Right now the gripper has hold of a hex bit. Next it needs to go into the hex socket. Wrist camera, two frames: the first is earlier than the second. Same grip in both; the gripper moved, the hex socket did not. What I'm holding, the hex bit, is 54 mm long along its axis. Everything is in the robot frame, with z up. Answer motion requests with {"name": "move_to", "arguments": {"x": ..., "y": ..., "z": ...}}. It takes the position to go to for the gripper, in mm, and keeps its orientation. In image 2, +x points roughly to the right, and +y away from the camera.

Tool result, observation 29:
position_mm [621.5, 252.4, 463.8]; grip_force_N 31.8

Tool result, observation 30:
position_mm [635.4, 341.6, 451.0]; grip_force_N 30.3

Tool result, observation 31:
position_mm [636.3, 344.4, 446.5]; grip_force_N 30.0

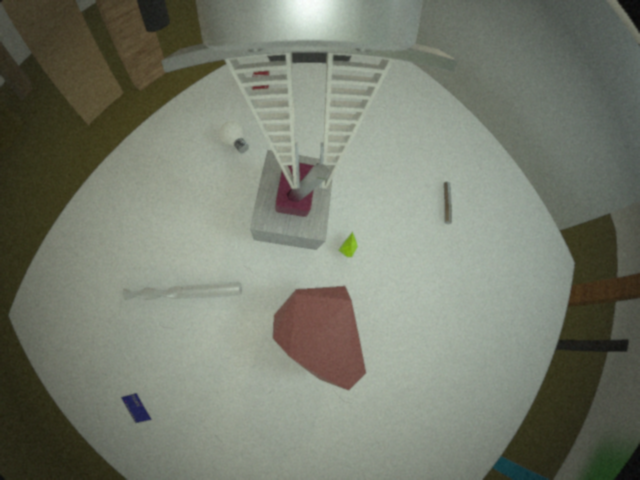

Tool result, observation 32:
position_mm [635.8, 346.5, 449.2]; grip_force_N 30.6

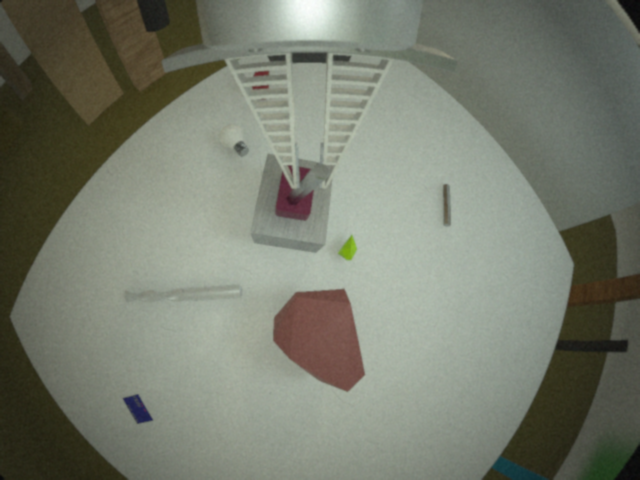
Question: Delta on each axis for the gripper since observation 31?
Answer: [-0.5, 2.1, 2.7]
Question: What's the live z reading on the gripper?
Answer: 449.2 mm
